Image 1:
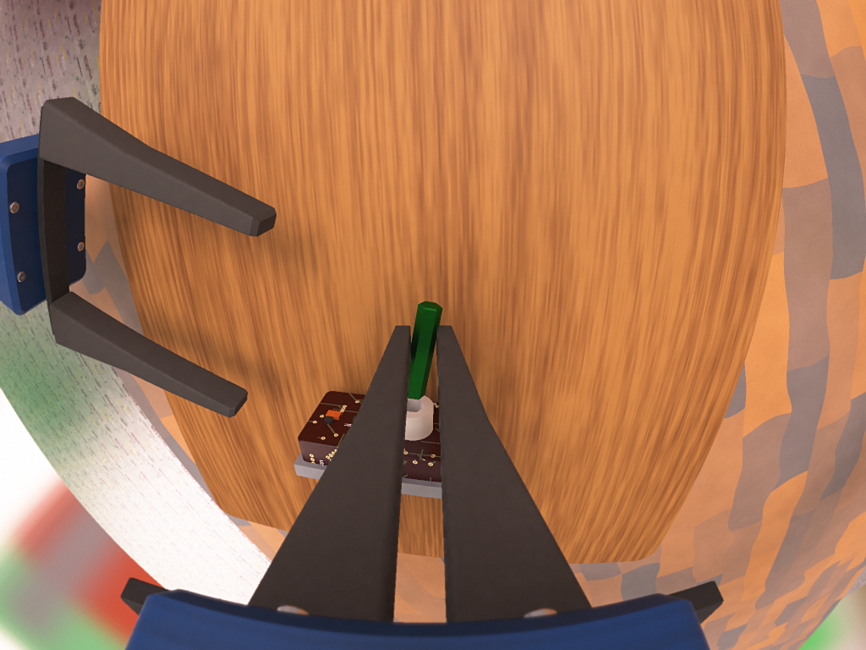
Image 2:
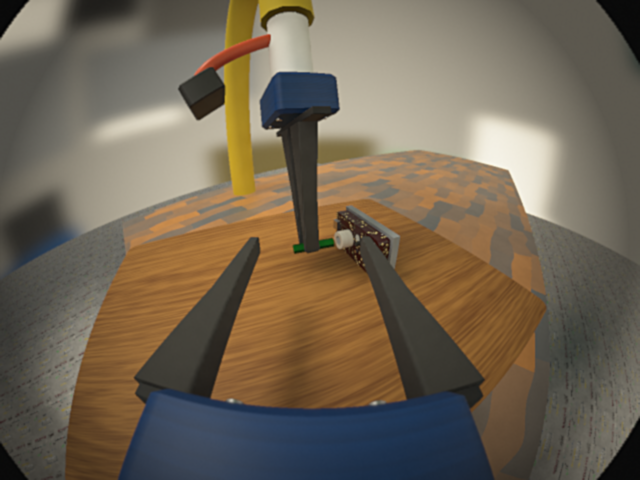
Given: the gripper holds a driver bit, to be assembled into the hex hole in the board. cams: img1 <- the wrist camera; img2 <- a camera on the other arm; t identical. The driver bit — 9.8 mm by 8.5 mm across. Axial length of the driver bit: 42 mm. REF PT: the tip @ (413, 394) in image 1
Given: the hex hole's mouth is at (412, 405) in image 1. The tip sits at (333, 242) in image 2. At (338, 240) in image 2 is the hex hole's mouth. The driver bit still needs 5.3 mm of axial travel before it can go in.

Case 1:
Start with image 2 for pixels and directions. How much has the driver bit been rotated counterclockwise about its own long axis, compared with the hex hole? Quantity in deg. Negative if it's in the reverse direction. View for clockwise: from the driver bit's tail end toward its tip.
+9

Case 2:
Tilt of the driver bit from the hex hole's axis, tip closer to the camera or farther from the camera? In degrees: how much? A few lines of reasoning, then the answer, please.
If it were straight, the driver bit would be seen about 67° from end-on
It's seen about 77° from end-on
Its tail end leans 77 - 67 = 10° farther from the camera, so its tip points closer to the camera
Answer: 10 degrees closer

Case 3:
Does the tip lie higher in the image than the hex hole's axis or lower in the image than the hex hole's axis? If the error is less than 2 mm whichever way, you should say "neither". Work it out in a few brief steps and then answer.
Tip at (333, 242), hex hole at (338, 240)
Gap along the axis ≈ 5.3 mm
Pushed straight in, it lands at (338, 241)
Its miss has a component of 0.6 px down in the image
Scale that way ≈ 0.97 px/mm
Offset = 0.6 / 0.97 = 0.6 mm
Answer: neither
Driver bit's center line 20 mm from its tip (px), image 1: (421, 354)
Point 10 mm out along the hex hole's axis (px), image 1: (412, 386)
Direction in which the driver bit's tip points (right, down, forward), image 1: [-0.17, 0.90, 0.41]
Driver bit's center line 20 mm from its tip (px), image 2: (314, 245)
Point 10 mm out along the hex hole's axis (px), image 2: (329, 242)
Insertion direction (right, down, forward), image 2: [0.93, -0.20, 0.31]
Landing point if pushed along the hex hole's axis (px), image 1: (413, 404)

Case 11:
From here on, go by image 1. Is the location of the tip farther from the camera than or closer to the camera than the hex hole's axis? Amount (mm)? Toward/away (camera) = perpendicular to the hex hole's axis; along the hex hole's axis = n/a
0.8 mm farther

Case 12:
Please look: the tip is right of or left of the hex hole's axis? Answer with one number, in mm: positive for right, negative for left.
+0.5
